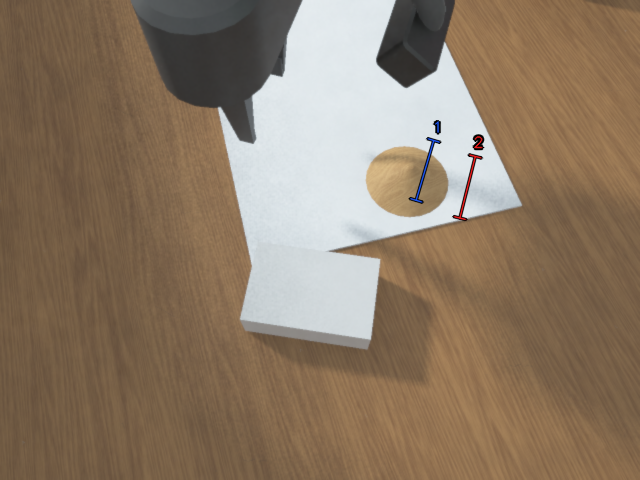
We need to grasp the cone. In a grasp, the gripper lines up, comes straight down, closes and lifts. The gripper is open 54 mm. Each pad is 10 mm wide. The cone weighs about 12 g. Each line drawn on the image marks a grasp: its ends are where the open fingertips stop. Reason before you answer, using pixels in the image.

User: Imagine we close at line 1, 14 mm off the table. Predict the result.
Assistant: Open fingertips: [416, 200] and [433, 140]
Way in: clear.
The fingers overlap it by 3 mm from their tips.
They meet a corner or a slope.
That's too steep for friction to hold.
Answer: It slips out as the fingers close.
